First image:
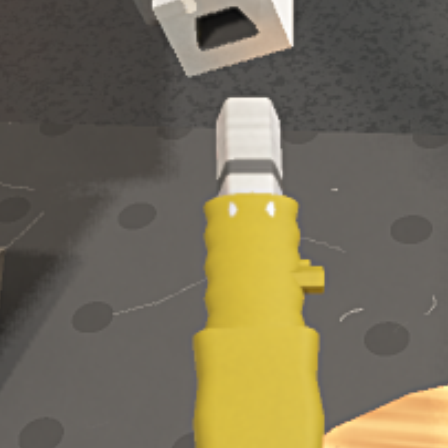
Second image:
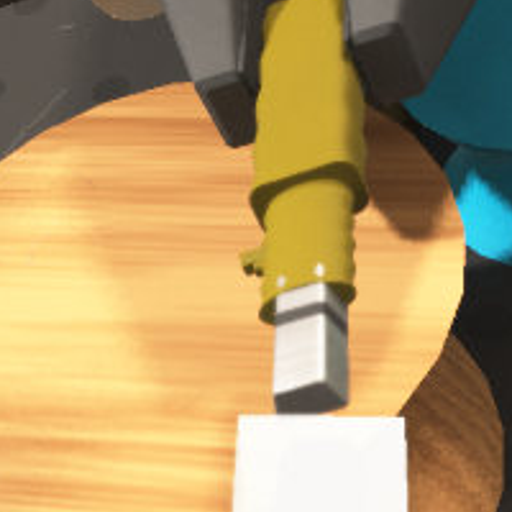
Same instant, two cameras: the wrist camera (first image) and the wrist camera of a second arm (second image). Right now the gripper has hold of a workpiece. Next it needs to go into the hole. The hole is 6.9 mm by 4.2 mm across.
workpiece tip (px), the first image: (247, 110)
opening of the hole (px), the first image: (222, 27)
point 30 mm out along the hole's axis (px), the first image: (208, 232)
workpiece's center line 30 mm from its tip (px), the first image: (256, 358)
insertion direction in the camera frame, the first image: [0.01, -0.79, 0.61]
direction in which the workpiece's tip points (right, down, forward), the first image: [-0.04, -0.85, 0.52]
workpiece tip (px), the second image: (305, 401)
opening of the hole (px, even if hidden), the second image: (321, 455)
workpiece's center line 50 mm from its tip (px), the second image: (310, 87)
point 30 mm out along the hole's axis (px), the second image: (326, 189)
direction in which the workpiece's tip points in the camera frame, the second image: [-0.01, 0.69, -0.72]
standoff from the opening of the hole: 9 mm
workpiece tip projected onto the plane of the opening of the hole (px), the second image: (303, 488)
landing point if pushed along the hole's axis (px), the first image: (250, 56)
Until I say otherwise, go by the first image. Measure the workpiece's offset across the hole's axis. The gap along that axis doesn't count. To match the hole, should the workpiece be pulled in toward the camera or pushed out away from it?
Pulled in
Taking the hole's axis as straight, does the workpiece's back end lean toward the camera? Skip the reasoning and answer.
no
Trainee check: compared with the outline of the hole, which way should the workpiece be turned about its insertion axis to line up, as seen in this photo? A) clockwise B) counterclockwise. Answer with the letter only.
B
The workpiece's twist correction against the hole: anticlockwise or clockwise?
The twist correction is anticlockwise.
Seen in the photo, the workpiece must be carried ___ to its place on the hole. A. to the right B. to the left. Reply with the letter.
B
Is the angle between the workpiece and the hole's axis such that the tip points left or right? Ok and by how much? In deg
left, 4°
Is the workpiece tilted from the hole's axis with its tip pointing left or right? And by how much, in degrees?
left, 4°
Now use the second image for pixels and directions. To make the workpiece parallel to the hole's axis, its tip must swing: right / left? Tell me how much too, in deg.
left, 1°
